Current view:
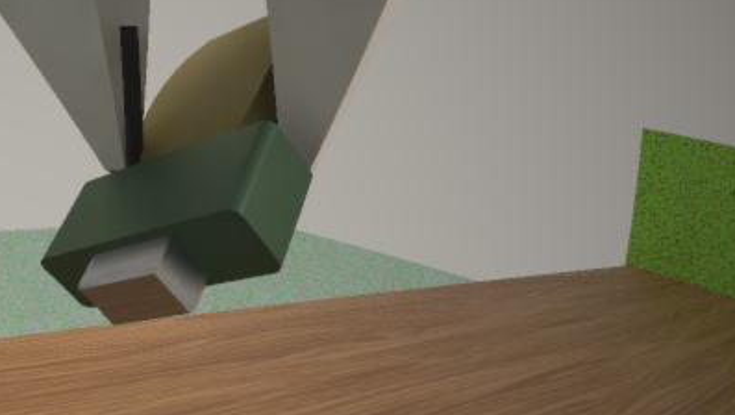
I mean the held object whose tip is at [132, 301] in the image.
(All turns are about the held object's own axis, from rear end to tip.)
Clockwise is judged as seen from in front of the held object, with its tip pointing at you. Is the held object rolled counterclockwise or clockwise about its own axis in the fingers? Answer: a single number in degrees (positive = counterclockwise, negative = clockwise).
27

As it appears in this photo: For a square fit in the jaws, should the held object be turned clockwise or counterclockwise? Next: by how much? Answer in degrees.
clockwise, 27°
